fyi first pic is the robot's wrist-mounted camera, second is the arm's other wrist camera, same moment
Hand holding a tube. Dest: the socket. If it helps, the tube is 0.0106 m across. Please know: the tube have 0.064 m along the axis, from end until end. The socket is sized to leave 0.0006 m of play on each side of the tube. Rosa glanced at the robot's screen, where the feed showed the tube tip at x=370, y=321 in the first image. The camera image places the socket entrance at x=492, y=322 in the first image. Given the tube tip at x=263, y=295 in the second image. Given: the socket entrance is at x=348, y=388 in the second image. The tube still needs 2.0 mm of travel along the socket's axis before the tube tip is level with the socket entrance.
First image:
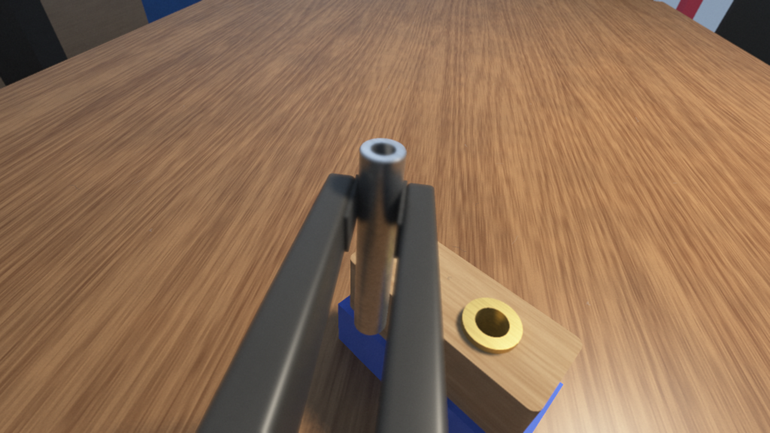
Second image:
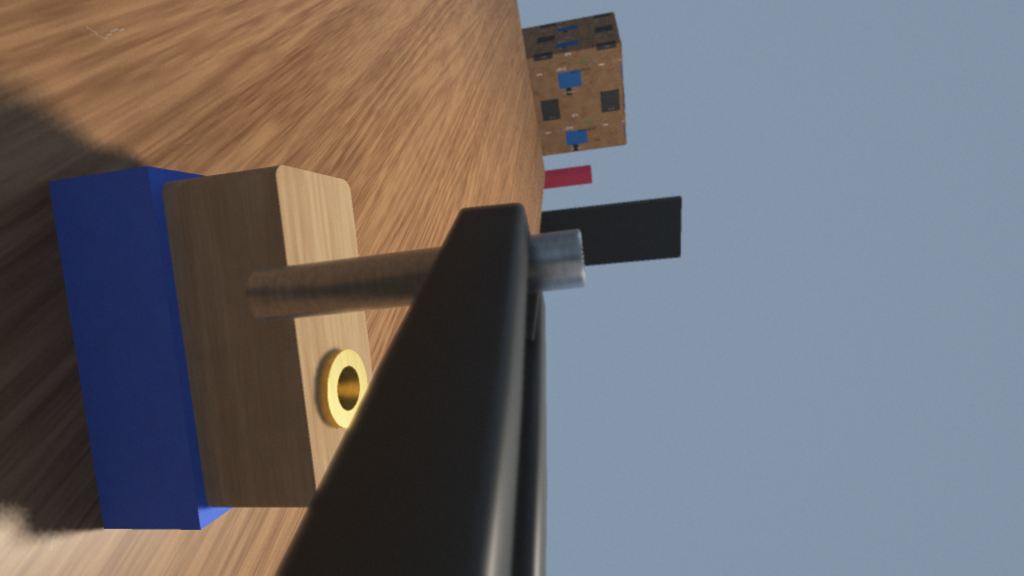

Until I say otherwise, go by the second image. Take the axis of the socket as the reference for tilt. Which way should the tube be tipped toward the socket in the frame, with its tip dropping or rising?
rising
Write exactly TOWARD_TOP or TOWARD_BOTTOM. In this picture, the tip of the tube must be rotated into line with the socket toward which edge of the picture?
TOWARD_TOP
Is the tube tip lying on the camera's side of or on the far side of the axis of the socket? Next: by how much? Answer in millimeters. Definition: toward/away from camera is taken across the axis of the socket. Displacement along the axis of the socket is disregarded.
35.2 mm to the camera's side
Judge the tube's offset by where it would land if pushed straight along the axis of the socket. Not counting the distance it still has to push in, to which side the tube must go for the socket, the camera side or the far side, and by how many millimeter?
To the far side, 35.2 mm.
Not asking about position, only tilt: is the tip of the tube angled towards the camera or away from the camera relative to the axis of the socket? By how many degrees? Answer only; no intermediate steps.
1° towards
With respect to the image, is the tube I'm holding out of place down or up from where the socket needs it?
up
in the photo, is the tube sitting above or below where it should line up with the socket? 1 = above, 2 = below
1
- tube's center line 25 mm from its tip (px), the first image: x=374, y=268
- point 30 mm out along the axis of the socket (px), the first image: x=518, y=263
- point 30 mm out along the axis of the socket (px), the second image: x=457, y=382
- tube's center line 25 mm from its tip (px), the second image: x=380, y=281
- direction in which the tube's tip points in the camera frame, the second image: [-0.98, 0.11, 0.17]
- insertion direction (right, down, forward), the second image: [-0.98, 0.08, 0.19]
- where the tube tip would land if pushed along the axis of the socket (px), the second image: x=255, y=296
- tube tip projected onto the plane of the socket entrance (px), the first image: x=369, y=324
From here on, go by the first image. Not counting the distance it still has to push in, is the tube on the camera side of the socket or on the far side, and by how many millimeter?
On the camera side, 15.1 mm.
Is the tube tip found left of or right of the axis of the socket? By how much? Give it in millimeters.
38.9 mm left
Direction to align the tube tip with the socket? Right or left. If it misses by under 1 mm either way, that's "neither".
right
